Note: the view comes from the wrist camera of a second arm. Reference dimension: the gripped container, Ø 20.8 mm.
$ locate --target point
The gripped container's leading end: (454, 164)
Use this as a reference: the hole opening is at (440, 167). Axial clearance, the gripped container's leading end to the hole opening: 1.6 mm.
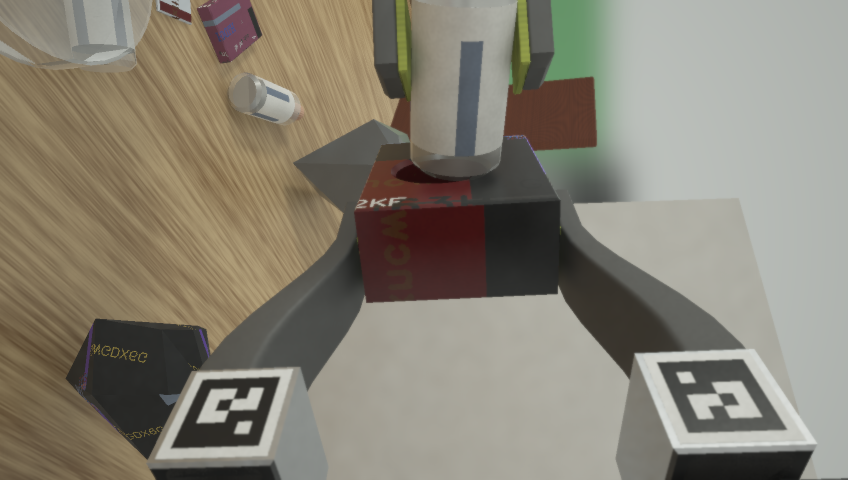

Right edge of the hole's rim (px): (486, 164)
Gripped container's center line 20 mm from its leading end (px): (459, 79)
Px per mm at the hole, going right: 4.1
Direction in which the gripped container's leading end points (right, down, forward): [-0.02, 0.84, 0.54]
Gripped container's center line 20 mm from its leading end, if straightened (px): (450, 76)
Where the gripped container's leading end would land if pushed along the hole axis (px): (455, 171)
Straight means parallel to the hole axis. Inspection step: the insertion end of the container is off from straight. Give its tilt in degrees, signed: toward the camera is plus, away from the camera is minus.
-8°
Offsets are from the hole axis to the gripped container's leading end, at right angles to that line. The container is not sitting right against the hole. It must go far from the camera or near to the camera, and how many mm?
Far from the camera, by 4.0 mm.
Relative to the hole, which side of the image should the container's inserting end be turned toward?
Right
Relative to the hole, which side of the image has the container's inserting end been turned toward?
Left
